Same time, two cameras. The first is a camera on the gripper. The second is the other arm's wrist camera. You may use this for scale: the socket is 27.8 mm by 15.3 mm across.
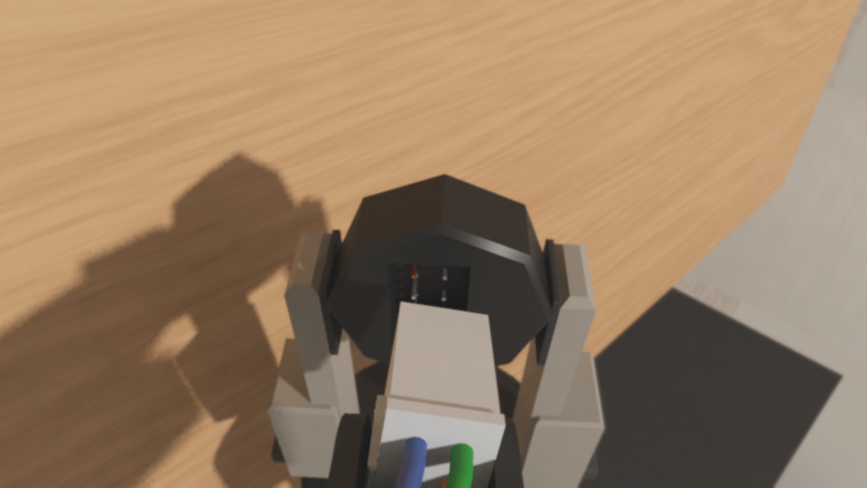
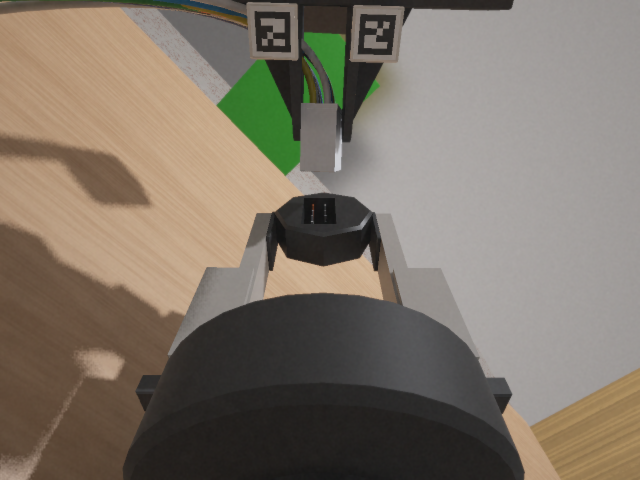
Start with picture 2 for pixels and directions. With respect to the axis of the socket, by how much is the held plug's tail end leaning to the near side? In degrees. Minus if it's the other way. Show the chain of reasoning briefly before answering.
If it were straight, the held plug would be seen about 71° from end-on
It's seen about 88° from end-on
Its tail end leans 88 - 71 = 17° to the far side, so its leading end points to the near side
So: -17
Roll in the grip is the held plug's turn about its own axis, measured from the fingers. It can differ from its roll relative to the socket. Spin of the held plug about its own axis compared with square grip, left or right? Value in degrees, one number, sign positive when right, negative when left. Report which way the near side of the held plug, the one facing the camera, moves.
-8
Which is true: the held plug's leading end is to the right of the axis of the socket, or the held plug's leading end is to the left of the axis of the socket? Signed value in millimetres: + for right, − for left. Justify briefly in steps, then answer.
Leading end at (321, 170), socket at (319, 210)
Gap along the axis ≈ 17.3 mm
Pushed straight in, it lands at (321, 205)
Its miss has a component of 2.8 px right
Scale that way ≈ 2.13 px/mm
Offset = 2.8 / 2.13 = 1.3 mm
So: 1.3
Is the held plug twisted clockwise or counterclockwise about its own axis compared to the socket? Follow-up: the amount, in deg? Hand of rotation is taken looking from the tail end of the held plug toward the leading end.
Clockwise, 8°
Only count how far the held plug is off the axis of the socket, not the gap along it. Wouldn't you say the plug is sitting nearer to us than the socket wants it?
No
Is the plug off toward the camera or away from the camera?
away from the camera
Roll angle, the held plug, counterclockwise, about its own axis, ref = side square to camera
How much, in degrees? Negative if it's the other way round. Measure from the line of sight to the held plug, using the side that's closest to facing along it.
-8
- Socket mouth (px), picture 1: (428, 314)
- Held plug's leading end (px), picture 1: (430, 372)
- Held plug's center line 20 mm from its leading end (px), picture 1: (428, 459)
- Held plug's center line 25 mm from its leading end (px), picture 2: (323, 112)
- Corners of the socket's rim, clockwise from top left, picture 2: (303, 198), (334, 198), (336, 223), (300, 223)
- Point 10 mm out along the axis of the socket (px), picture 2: (318, 189)
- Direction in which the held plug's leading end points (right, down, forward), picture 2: [-0.03, 0.97, 0.22]
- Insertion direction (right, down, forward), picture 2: [0.00, 0.87, 0.50]
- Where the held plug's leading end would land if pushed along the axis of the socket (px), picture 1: (435, 298)
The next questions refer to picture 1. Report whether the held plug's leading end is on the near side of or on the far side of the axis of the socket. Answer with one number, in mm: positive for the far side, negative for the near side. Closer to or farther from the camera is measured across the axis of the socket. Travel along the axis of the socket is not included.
-4.8
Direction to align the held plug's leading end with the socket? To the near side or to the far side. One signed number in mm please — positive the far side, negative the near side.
4.8
